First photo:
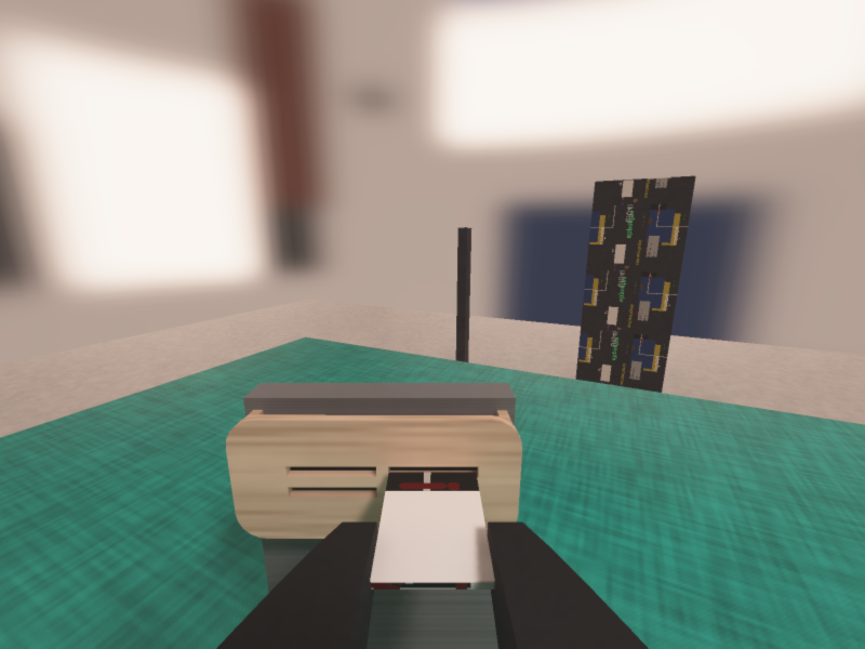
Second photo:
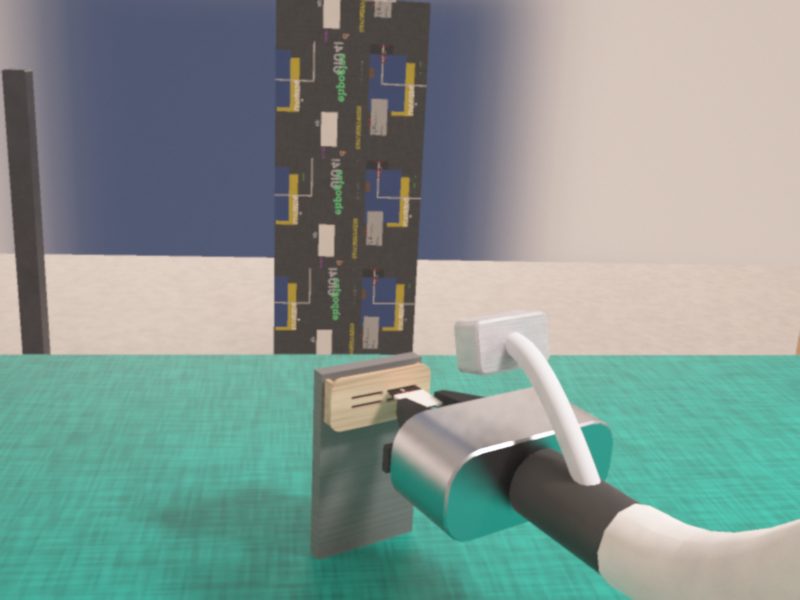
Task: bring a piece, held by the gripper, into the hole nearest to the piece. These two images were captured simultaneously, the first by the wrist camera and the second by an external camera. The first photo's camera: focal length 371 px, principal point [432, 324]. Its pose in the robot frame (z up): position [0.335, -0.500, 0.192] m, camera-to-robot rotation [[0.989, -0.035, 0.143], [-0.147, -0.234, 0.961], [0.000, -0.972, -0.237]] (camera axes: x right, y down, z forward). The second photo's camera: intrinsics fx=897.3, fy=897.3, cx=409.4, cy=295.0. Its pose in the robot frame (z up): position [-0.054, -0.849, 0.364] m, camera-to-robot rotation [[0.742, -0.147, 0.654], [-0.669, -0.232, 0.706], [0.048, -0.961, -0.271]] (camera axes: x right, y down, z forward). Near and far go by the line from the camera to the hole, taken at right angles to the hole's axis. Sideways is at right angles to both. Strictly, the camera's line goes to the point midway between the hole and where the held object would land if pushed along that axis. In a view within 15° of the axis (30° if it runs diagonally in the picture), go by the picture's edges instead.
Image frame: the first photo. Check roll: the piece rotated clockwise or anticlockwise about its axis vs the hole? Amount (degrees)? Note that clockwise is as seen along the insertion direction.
0.0°
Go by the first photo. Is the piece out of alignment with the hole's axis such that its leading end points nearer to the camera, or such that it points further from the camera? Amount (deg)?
2.4° nearer
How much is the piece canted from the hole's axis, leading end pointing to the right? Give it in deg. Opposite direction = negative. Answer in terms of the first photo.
-0.1
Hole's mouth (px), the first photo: [433, 471]
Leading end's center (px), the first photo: [432, 475]
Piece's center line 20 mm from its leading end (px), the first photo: [432, 534]
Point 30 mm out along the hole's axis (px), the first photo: [433, 565]
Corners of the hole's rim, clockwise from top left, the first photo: [388, 466], [478, 466], [478, 477], [388, 476]
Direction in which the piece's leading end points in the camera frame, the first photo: [0.00, -0.28, 0.96]
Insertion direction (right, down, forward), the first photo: [0.00, -0.24, 0.97]
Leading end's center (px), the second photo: [402, 389]
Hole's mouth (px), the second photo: [401, 389]
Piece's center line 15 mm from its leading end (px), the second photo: [414, 397]
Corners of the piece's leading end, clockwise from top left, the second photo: [388, 391], [416, 385], [416, 388], [388, 394]
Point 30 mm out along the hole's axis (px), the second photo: [425, 403]
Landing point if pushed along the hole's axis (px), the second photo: [401, 389]
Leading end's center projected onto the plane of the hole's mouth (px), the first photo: [432, 472]
